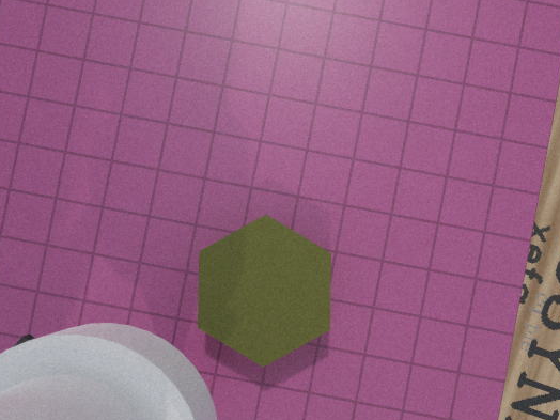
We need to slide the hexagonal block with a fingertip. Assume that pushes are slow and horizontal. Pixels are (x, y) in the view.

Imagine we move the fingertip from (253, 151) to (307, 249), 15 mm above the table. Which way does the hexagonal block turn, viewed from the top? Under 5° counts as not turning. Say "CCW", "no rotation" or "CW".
CW
